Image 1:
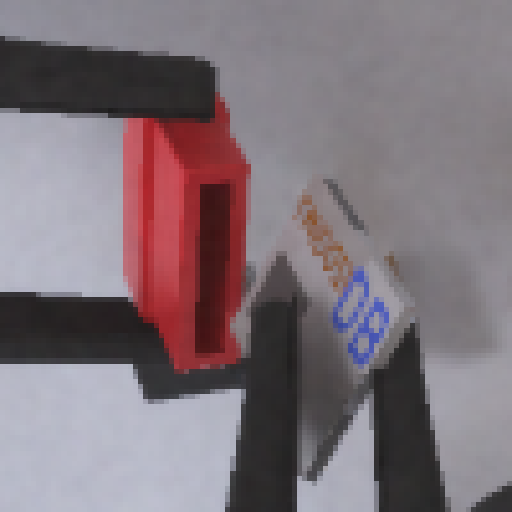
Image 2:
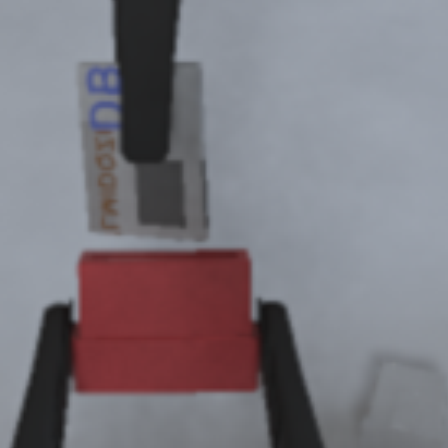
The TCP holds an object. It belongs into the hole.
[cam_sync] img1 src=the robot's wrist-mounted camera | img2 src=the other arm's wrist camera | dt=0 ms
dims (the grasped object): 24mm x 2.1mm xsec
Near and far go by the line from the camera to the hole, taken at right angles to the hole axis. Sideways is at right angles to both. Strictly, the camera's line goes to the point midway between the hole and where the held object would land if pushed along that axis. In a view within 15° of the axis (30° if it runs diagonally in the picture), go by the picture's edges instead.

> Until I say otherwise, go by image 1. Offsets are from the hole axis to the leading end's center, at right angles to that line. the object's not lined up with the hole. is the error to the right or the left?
to the right
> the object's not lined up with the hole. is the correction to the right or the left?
to the left
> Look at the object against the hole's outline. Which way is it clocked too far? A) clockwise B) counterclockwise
A
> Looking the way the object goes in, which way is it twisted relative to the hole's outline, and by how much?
Clockwise, 25.6°
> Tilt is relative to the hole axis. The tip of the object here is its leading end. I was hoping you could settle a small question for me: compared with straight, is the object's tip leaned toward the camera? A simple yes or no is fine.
No
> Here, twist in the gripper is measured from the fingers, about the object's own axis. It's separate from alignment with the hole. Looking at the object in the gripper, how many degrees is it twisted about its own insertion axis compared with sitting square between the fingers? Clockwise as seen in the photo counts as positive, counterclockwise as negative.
30.2°
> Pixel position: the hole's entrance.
(212, 271)
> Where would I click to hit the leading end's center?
(278, 250)
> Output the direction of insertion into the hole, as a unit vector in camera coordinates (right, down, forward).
[-0.32, -0.47, 0.82]
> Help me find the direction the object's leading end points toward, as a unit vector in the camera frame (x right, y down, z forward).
[-0.28, -0.44, 0.85]
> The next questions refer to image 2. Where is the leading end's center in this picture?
(147, 235)
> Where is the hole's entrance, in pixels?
(164, 255)
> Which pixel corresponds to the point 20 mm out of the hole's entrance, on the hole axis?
(163, 144)
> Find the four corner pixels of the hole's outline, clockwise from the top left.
(92, 253), (236, 251), (238, 257), (90, 259)
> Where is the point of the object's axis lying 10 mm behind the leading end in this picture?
(144, 183)
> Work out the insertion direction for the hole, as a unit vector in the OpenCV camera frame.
[0.02, 0.97, 0.23]
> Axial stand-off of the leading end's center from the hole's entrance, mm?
2 mm
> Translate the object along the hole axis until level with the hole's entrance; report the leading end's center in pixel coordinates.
(147, 244)
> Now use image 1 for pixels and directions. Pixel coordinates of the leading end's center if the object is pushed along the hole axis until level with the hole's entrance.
(274, 243)
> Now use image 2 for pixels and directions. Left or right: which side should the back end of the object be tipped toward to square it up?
Right
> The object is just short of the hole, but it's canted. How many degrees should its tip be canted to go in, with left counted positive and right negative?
+2.4°
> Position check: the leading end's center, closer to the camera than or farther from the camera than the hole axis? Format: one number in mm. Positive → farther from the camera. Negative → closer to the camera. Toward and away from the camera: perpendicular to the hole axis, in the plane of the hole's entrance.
8
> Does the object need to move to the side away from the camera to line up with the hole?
No
